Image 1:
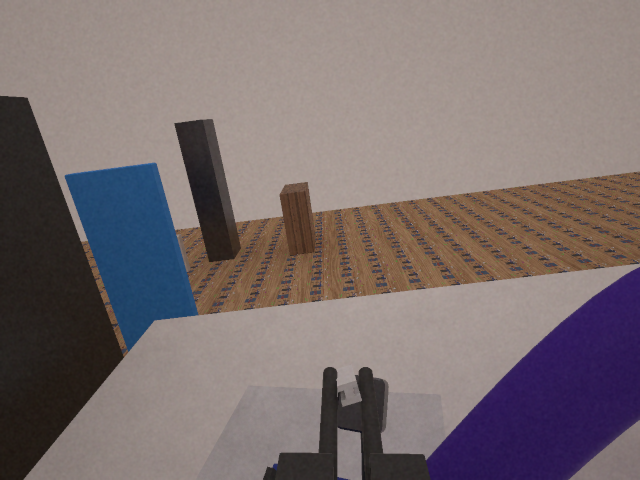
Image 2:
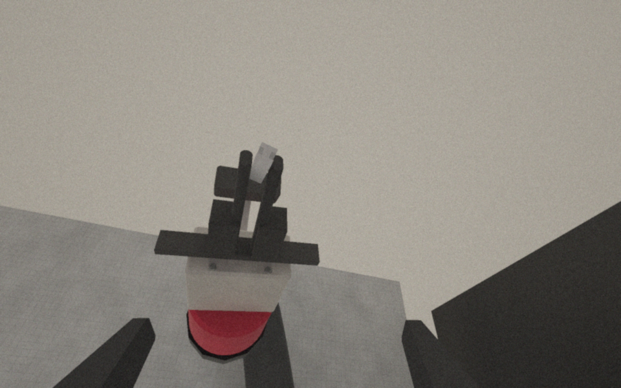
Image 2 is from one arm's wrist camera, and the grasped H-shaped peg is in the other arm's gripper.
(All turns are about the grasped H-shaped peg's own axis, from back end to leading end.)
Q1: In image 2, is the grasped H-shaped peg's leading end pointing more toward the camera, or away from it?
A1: toward
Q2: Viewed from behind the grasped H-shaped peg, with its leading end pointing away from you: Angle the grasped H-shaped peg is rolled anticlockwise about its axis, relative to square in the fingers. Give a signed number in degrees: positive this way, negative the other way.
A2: 16.1
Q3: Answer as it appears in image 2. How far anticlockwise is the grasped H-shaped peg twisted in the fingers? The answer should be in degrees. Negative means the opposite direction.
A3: -16.1
